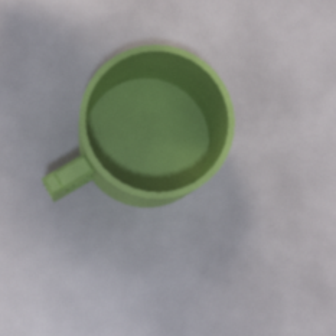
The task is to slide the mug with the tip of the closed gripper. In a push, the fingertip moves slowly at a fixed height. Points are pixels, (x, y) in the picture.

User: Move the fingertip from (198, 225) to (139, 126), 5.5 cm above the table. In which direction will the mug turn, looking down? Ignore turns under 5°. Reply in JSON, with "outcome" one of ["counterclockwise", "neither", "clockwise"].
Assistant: {"outcome": "neither"}
